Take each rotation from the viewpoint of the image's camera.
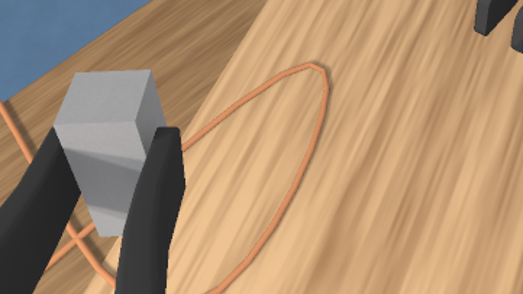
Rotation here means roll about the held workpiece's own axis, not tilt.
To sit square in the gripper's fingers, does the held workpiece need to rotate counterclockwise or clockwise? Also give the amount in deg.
clockwise, 4°
